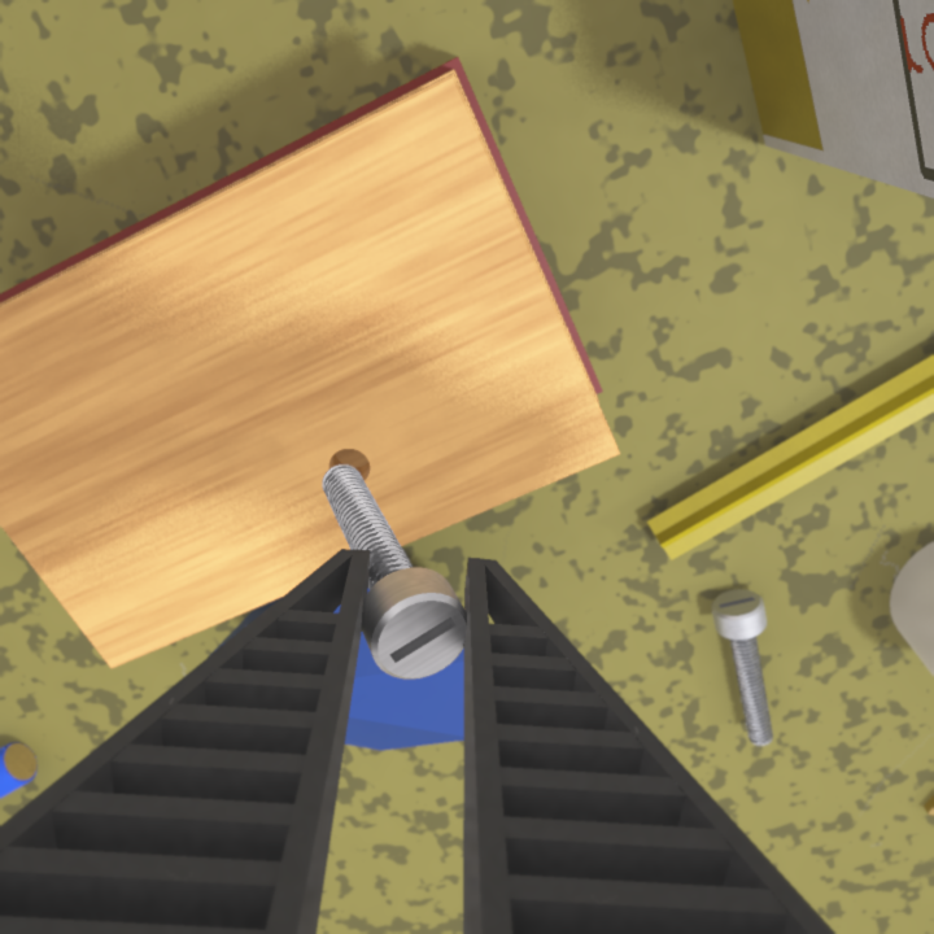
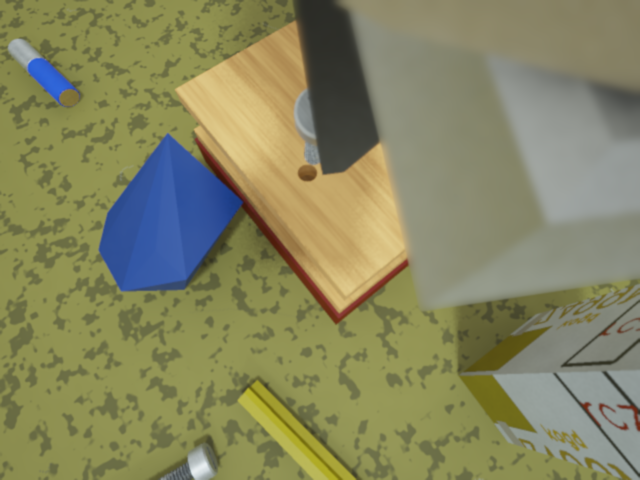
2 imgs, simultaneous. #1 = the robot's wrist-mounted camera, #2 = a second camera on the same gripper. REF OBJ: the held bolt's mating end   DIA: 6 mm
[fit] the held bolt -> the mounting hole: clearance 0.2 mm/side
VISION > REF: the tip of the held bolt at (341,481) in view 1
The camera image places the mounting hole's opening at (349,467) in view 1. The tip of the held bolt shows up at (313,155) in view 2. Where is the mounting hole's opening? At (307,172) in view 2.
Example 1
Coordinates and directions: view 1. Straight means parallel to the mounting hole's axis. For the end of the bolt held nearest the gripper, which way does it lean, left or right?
right
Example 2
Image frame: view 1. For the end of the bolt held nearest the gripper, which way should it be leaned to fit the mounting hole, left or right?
left
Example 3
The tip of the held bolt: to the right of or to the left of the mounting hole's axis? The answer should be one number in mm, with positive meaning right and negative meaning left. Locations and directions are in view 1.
-0.7
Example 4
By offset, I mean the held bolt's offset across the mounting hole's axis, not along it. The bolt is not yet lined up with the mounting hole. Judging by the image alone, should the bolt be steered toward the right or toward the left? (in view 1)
Toward the right
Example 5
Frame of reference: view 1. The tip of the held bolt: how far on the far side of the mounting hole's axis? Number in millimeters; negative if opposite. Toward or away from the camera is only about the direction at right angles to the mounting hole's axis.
-2.0
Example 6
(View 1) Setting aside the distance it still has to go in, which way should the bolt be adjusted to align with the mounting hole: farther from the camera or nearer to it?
Farther
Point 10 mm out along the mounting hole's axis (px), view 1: (342,495)
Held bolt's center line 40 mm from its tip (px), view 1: (422,639)
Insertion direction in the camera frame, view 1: [-0.01, -0.42, 0.91]
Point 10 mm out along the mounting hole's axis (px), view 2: (307,156)
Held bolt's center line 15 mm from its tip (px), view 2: (316,143)
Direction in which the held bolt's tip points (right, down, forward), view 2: [-0.06, 0.01, 1.00]
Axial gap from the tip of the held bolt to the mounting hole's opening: 9.5 mm
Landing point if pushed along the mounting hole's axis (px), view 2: (313,171)
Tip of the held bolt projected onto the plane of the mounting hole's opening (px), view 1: (348,455)
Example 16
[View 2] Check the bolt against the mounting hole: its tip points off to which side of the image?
Left
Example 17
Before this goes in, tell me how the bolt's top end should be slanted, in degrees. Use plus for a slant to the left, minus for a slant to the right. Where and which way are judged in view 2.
+2°
